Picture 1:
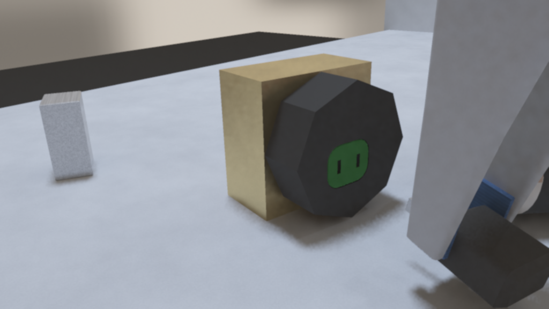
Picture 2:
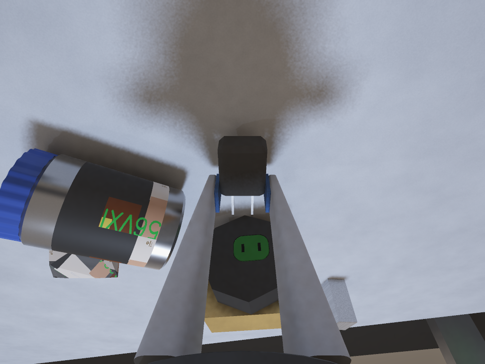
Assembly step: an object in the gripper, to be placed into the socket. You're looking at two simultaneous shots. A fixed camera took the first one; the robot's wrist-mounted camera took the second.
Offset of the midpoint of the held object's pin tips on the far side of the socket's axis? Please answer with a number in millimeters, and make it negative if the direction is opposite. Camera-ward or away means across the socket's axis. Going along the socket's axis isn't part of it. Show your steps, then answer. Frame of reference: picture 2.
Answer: Picture 2: tip at (242, 211), socket at (251, 247)
Picture 1: tip at (418, 199), socket at (348, 163)
Let g be the gap along the axis, d the offset away from picture 2's camera, and s the offset to the right in picture 2
s ≈ -2.5 mm
In picture 2 it looks 23.8 mm out along the axis: 0.5 g + 0.87 d + 0.01 s = 23.8
In picture 1 it looks 33.0 mm out along the axis: 0.76 g + 0.37 d - 0.53 s = 33.0
Solving: g = 39.4 mm, d = 4.8 mm
So: 4.8
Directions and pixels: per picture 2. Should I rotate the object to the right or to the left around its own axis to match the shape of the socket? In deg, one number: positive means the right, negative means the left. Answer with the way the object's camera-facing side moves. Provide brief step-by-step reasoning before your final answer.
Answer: Across its tip, its midline runs from (232, 211) to (252, 211)
Matched to the socket, that would run from (231, 212) to (252, 211)
So it's rolled about 1° to the left
So: 1
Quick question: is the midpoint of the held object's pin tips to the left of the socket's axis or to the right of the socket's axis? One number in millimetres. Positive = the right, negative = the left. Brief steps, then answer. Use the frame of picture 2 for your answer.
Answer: Tip at (242, 211), socket at (251, 247)
Gap along the axis ≈ 39.2 mm
Pushed straight in, it lands at (247, 242)
Its miss has a component of 3.2 px to the left
Scale that way ≈ 1.29 px/mm
Offset = 3.2 / 1.29 = 2.5 mm
So: -2.5
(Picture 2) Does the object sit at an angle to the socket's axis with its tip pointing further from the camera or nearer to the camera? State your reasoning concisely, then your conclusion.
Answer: If it were straight, the object would be seen about 37° from end-on
It's seen about 48° from end-on
Its back end leans 48 - 37 = 11° further from the camera, so its tip points nearer to the camera
So: nearer
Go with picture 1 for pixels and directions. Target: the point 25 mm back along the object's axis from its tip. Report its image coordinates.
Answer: (465, 235)
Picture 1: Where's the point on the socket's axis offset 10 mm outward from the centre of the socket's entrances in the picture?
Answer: (364, 170)
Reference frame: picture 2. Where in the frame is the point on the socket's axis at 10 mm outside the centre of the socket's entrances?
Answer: (250, 240)
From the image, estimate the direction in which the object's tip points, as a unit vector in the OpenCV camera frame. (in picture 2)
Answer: [0.00, 0.82, 0.58]
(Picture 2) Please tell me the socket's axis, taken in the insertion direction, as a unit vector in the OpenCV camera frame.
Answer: [0.09, 0.68, 0.72]
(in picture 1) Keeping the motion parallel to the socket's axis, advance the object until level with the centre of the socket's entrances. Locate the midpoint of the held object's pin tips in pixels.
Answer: (352, 171)
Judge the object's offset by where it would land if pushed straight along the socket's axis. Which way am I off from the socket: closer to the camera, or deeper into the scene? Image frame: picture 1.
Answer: Deeper into the scene.
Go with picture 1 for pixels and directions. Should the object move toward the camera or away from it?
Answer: toward
